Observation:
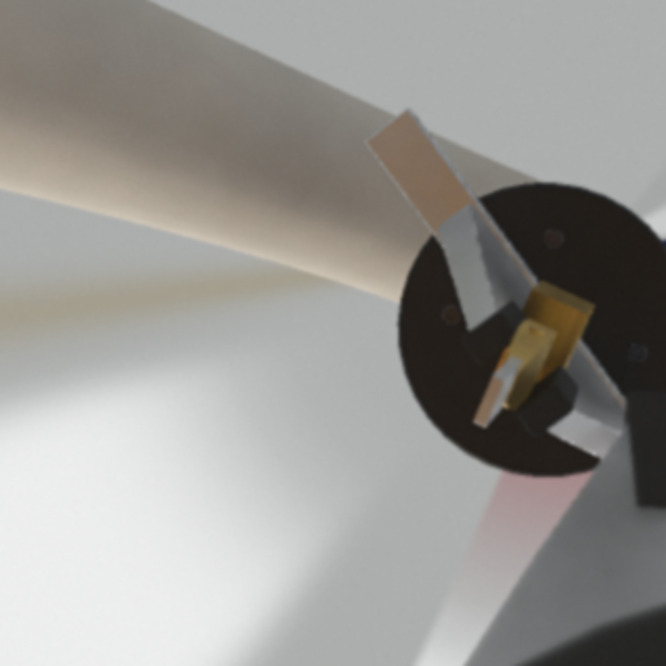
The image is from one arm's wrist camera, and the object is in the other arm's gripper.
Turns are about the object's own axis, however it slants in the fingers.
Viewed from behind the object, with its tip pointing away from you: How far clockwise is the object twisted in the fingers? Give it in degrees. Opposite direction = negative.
29.3
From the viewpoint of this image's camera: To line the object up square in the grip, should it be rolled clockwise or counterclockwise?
clockwise
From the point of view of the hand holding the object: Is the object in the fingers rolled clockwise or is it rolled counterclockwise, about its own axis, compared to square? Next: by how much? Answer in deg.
clockwise, 29.3°
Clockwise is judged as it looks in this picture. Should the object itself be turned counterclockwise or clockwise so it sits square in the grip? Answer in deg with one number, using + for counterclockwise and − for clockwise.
-29.3
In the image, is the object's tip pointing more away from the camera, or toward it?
toward
